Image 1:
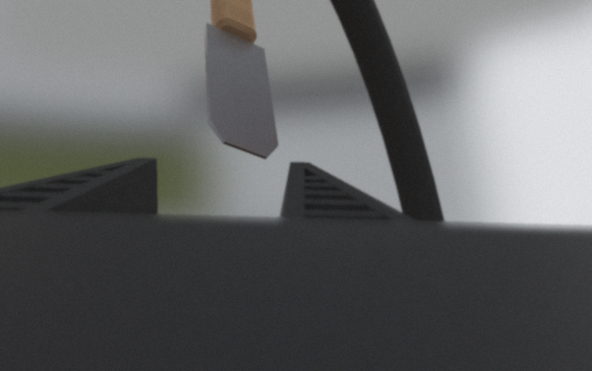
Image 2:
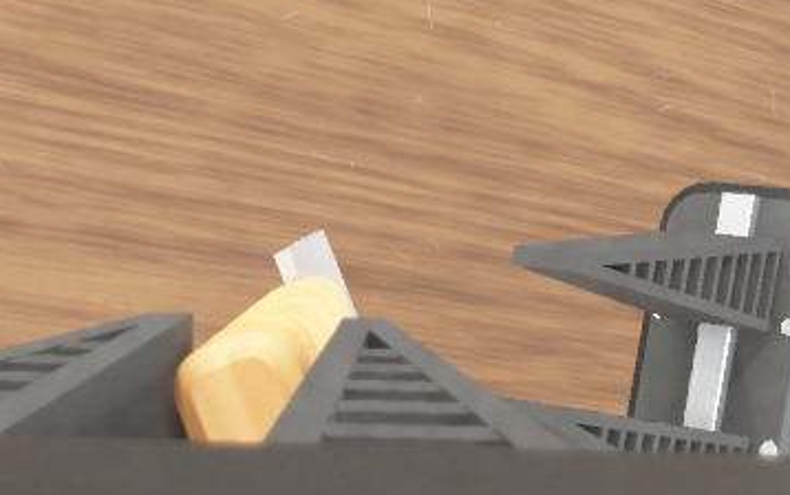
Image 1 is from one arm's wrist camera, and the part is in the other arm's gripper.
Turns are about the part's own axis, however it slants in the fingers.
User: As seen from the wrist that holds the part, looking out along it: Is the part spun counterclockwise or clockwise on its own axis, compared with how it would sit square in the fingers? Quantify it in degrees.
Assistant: 22° counterclockwise
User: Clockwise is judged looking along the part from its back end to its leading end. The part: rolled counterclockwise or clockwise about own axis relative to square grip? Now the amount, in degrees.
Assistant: 22° counterclockwise
